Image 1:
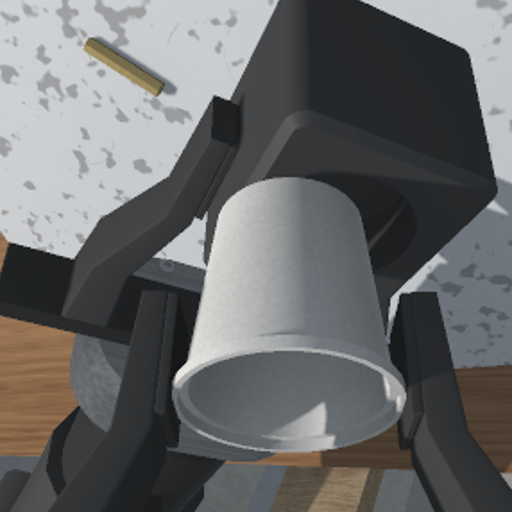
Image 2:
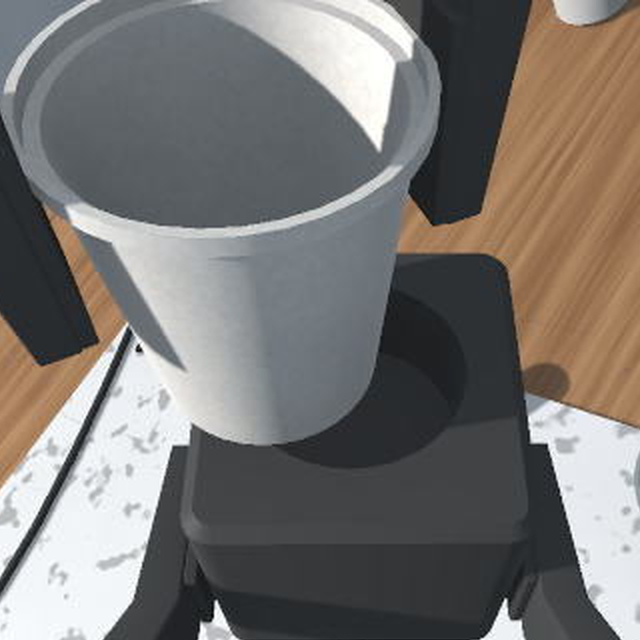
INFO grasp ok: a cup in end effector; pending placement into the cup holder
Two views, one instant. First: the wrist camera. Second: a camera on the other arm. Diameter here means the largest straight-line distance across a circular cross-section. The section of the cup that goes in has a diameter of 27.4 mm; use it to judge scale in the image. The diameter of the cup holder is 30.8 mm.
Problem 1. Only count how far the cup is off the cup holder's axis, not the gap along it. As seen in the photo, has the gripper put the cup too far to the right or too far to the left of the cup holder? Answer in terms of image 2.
It has put it too far to the left.
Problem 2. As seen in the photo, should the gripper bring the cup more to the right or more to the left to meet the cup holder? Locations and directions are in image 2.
It should bring it more to the right.
